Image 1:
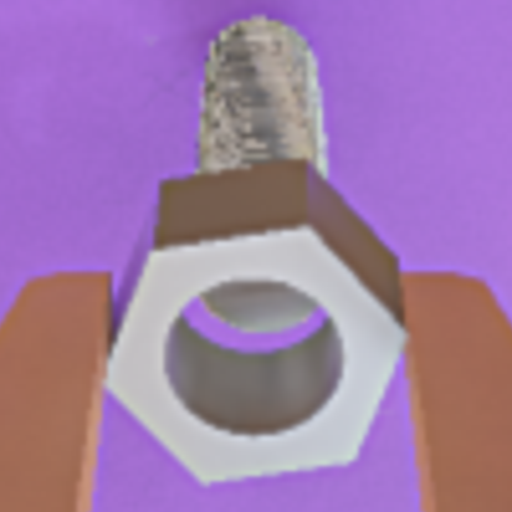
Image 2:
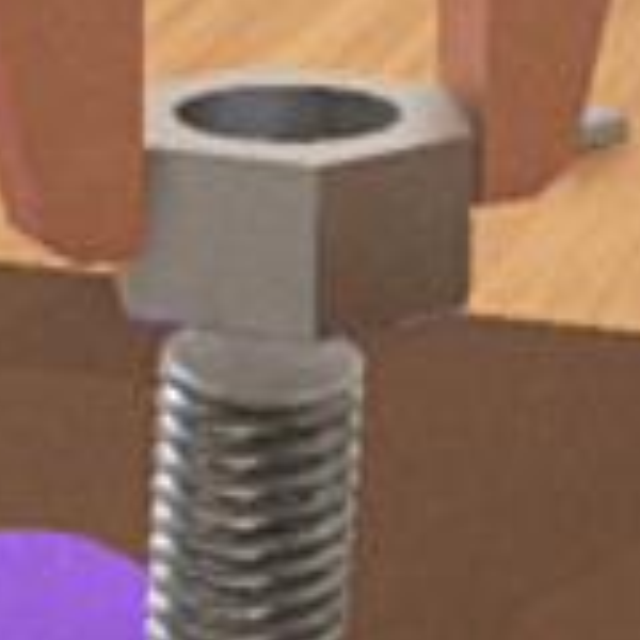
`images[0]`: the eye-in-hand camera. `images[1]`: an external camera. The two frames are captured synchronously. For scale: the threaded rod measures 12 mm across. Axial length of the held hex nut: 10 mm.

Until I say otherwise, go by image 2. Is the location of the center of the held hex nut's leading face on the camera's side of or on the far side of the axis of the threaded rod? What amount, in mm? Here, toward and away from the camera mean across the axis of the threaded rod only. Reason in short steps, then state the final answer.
Image 2: leading end at (286, 287), threaded rod at (263, 353)
Image 1: leading end at (255, 277), threaded rod at (262, 266)
Let g be the gap along the axis, d the offset away from image 2's camera, and s the offset to the right in image 2
s ≈ 1.1 mm
In image 2 it looks 3.8 mm out along the axis: 0.91 g + 0.42 d = 3.8
In image 1 it looks 0.8 mm out along the axis: 0.42 g + 0.79 d - 0.45 s = 0.8
Solving: g = 4.5 mm, d = -0.8 mm
Answer: Camera's side, 0.8 mm
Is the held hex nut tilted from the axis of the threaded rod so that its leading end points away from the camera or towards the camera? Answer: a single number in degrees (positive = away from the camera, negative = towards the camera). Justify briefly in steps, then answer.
If it were straight, the held hex nut would be seen about 66° from end-on
It's seen about 73° from end-on
Its rear end leans 73 - 66 = 7° away from the camera, so its leading end points towards the camera
Answer: -7
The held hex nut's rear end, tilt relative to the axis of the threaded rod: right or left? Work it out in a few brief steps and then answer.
Leading end at (286, 287)
10 mm back along its center line: (287, 116)
If it were straight, that would be at (297, 123)
The difference has a component of 9.7 px left
At about 17.88 px/mm, that's 9.7 / 17.88 = 0.5 mm
Its rear end leans asin(0.5 / 10) = 3° that way, so its leading end points right
Answer: Left
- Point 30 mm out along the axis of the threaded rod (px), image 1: (263, 475)
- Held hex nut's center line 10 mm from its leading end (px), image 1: (254, 356)
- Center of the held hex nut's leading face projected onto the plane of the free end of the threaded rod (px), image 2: (281, 361)
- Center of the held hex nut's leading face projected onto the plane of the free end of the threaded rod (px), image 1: (255, 251)
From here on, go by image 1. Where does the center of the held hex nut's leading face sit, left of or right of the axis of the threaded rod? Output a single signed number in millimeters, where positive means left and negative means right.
0.5
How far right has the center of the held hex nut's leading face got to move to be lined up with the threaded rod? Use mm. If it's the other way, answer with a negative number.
0.5
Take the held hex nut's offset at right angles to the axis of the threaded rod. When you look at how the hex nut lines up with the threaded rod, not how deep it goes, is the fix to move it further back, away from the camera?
Yes
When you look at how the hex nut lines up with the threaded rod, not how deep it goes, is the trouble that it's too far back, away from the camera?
No
